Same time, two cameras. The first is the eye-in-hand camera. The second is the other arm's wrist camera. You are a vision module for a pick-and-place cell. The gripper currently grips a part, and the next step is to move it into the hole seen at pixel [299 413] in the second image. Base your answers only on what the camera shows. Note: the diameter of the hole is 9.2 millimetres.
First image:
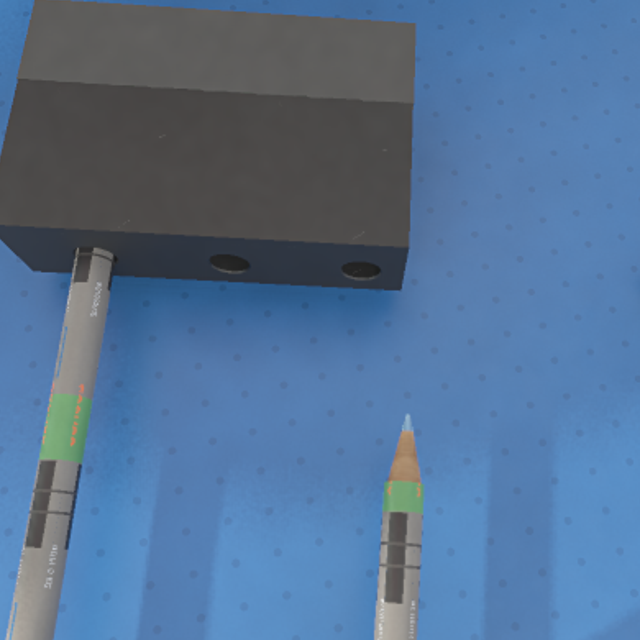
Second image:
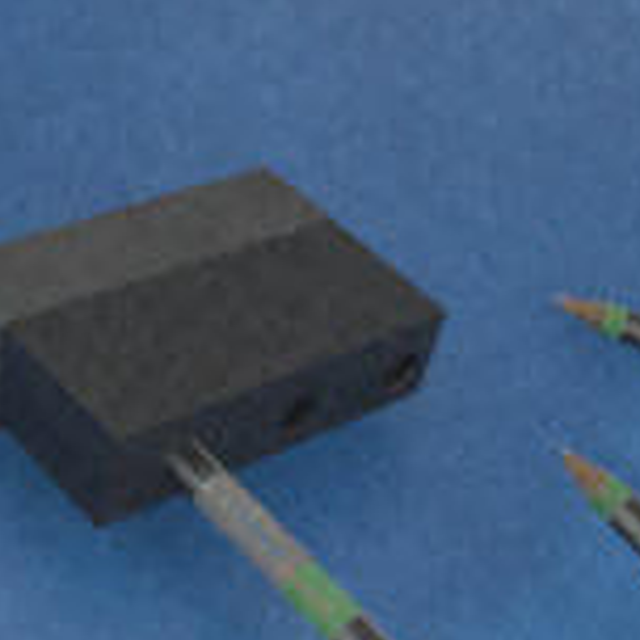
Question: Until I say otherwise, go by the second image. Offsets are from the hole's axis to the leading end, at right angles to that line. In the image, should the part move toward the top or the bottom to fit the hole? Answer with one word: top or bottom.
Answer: bottom
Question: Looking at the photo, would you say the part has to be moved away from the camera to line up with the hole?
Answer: No
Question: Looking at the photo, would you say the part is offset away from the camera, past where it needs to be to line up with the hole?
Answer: Yes
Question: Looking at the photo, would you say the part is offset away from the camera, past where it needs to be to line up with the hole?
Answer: Yes
